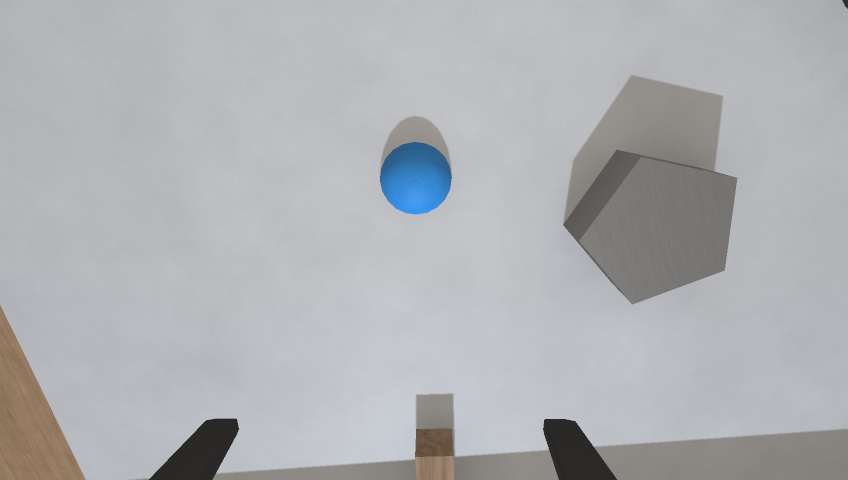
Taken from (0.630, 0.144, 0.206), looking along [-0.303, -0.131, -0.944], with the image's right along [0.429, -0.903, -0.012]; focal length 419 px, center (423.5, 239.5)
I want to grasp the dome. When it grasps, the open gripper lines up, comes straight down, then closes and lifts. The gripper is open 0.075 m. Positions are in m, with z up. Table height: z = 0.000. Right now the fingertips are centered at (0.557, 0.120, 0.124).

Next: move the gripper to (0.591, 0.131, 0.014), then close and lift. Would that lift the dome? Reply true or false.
false
